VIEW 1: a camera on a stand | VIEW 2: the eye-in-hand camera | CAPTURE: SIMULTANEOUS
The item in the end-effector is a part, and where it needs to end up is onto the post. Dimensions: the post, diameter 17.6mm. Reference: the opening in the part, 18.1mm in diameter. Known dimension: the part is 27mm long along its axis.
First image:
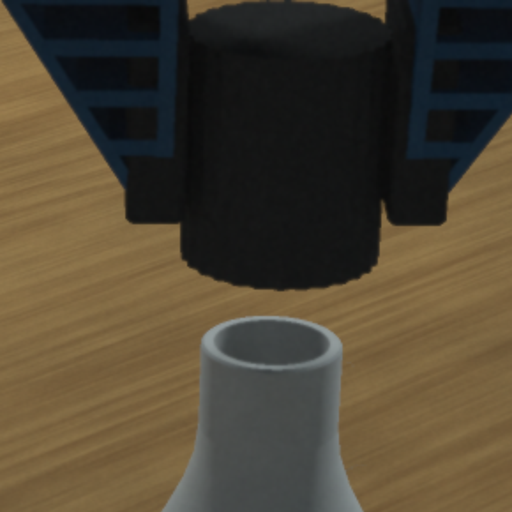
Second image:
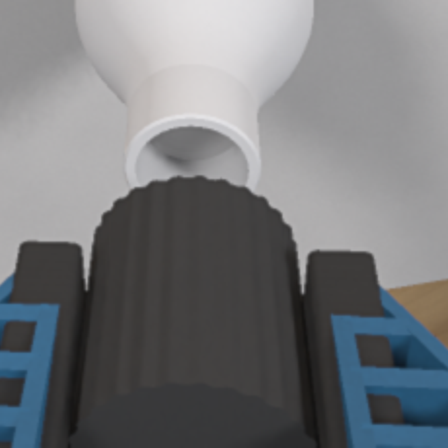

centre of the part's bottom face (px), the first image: [279, 253]
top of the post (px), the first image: [271, 342]
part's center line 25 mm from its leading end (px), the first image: [288, 50]
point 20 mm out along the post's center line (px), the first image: [278, 187]
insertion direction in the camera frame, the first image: [-0.01, 0.87, 0.49]
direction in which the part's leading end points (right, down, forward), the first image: [-0.01, 0.87, 0.49]
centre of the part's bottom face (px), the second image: [193, 253]
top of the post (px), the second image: [191, 170]
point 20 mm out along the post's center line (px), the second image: [190, 291]
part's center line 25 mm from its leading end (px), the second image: [192, 444]
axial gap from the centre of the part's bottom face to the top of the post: 12.4 mm
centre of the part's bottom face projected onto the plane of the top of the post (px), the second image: [193, 183]
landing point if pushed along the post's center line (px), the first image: [275, 348]
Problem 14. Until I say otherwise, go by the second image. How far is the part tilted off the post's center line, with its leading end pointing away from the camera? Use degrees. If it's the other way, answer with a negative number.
0
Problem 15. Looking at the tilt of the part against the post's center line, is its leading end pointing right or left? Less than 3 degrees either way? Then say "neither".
neither
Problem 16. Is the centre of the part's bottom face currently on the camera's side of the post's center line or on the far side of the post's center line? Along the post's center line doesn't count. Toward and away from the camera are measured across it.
far side
